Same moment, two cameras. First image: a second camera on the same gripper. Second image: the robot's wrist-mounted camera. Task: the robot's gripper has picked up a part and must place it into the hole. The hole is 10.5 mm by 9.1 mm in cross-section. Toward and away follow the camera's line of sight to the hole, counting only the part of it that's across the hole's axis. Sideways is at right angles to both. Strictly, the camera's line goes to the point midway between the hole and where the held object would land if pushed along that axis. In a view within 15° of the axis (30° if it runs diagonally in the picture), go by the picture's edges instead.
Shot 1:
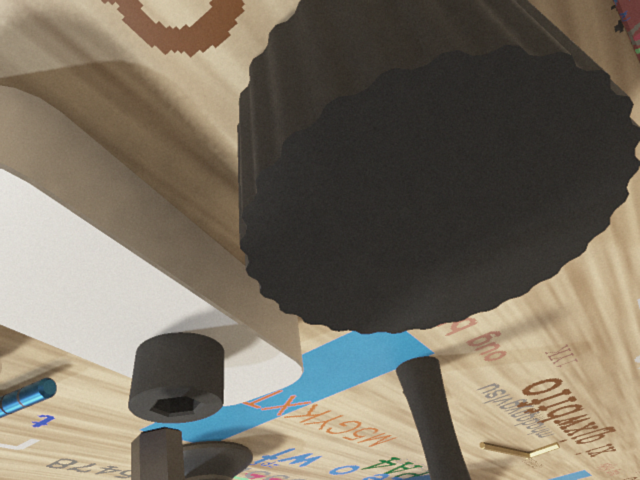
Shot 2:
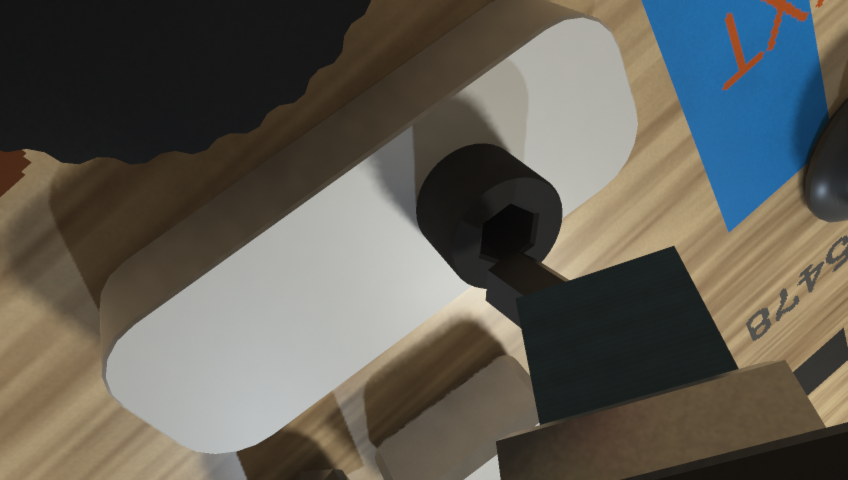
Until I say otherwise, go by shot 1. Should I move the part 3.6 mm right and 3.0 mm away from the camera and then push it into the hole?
No. Swing the part's back end 8° left and 3° toward the camera, pivoting on its leading end. Roll it 3° counterclockwise, as seen from its back end. Then make that move, and slide it straight in.
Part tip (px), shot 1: (156, 434)
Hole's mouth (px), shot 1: (177, 407)
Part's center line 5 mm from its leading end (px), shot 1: (157, 460)
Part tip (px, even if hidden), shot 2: (508, 277)
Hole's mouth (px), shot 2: (509, 235)
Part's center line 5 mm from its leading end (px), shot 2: (529, 292)
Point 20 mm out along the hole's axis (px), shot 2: (588, 308)
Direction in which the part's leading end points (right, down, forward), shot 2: [-0.49, -0.36, 0.80]
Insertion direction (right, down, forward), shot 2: [-0.42, -0.48, 0.77]
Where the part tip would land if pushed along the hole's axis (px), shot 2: (486, 255)
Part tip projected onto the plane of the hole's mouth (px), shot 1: (160, 401)
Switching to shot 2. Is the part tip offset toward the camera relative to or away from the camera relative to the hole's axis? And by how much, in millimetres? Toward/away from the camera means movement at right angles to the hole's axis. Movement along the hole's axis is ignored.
0.5 mm toward
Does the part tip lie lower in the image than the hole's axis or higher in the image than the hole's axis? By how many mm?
4.7 mm lower
